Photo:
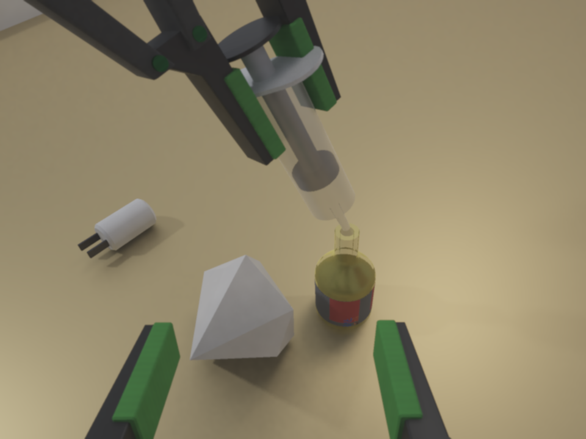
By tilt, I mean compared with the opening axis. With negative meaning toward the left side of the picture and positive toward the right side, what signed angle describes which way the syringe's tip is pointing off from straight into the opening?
+21°
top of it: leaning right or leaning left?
left
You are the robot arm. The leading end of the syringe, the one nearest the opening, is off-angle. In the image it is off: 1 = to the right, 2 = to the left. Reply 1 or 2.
1
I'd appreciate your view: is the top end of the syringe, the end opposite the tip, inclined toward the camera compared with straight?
Yes
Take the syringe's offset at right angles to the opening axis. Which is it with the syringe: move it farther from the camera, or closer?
Move it farther from the camera, 4 mm.
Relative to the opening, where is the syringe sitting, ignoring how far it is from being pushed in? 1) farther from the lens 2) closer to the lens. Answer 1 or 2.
2
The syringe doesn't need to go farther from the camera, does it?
Yes, it does.
